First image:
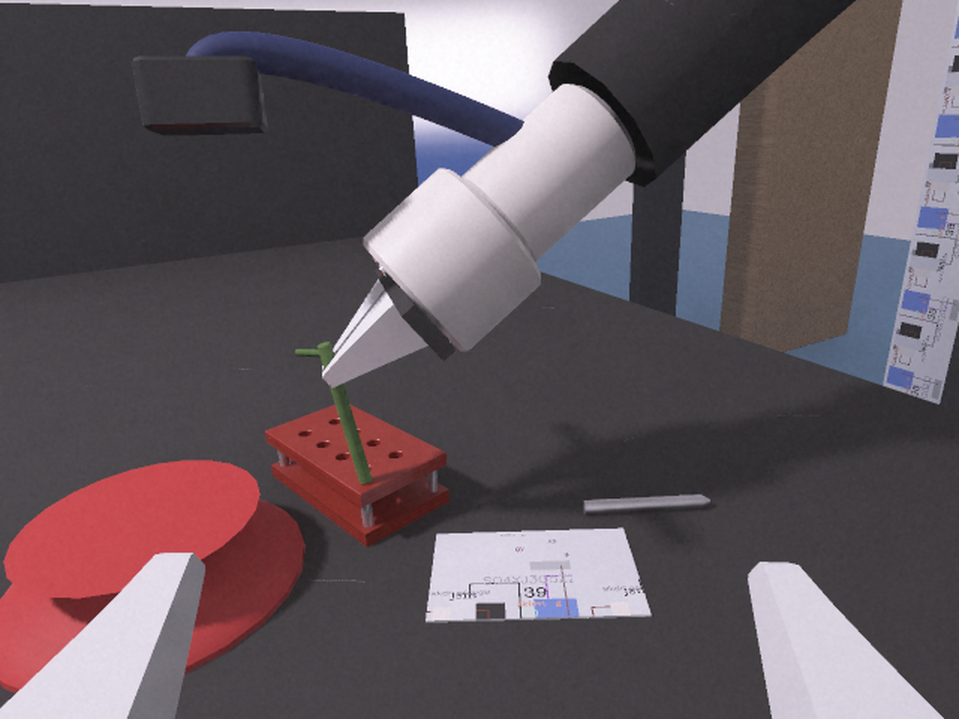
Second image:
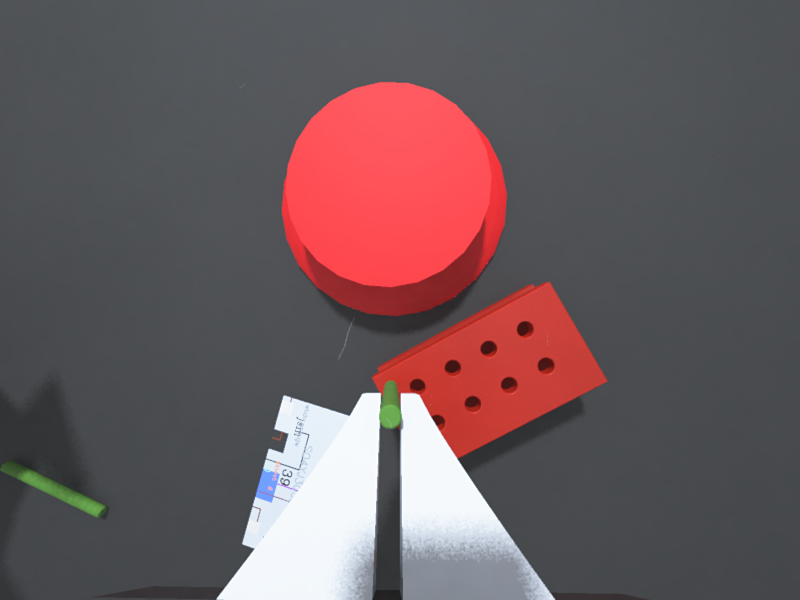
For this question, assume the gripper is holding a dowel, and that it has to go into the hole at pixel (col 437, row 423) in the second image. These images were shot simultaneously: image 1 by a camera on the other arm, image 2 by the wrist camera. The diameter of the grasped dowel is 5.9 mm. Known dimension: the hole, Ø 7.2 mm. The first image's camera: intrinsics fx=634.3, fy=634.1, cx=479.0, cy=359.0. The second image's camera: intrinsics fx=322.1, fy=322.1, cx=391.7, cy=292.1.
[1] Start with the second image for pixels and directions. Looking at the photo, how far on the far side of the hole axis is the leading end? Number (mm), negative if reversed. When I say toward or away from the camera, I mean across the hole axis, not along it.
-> -15.3
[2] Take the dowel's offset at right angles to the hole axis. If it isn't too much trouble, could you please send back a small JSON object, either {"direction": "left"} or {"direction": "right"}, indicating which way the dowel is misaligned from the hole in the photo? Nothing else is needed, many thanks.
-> {"direction": "left"}
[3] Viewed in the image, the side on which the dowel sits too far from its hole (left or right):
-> Left
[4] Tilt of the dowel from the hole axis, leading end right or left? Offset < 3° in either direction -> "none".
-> Left
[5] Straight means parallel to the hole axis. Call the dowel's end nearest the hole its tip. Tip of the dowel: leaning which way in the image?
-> Left
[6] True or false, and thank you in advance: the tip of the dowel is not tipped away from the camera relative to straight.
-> False
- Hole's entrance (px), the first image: (395, 454)
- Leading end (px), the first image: (366, 481)
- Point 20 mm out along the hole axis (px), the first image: (391, 417)
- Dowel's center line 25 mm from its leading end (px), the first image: (351, 432)
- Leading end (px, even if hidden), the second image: (390, 386)
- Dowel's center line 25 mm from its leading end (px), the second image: (390, 394)
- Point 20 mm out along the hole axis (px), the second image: (440, 442)
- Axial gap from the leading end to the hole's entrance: 0.6 mm
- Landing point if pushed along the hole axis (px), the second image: (391, 386)
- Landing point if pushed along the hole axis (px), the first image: (366, 482)
